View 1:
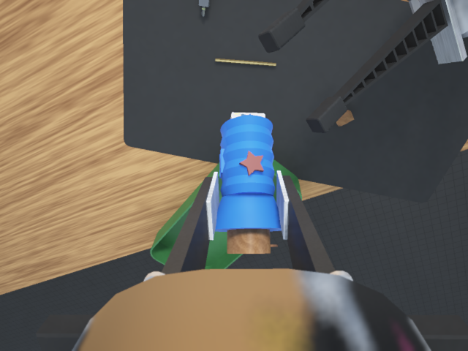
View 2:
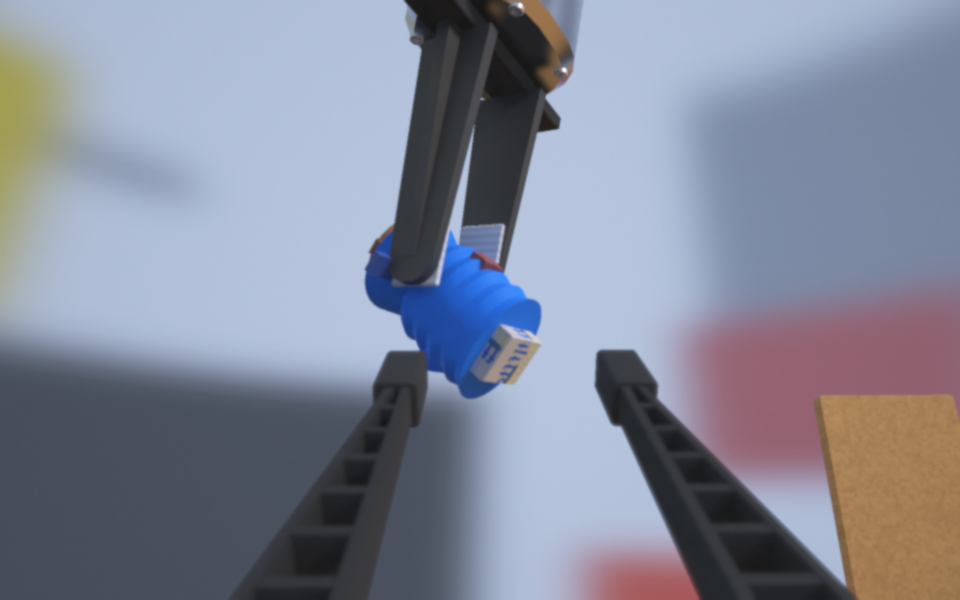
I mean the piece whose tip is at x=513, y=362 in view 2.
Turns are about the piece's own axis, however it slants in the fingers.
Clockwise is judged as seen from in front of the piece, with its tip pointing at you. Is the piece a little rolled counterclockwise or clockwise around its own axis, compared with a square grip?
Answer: counterclockwise
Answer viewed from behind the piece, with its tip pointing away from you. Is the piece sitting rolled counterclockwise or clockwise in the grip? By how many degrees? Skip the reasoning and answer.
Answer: 8° clockwise
